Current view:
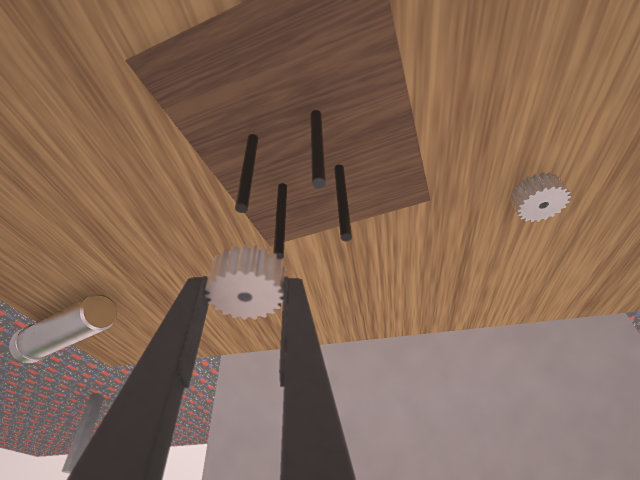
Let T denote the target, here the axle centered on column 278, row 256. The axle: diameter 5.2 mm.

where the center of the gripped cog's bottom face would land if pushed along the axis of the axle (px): [254, 225]
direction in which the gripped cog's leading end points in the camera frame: [-0.04, -0.68, 0.73]
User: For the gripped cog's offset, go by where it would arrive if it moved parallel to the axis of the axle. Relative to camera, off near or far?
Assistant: Near
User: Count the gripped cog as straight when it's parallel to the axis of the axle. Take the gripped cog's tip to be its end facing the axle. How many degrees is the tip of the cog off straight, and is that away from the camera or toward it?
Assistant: 6°, away from the camera
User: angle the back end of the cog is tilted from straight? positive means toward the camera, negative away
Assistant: +6°
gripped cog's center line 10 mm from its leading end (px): [245, 291]
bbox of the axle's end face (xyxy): [272, 252, 283, 259]
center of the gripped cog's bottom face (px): [249, 270]
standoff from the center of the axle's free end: 24 mm
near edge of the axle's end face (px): [278, 252]
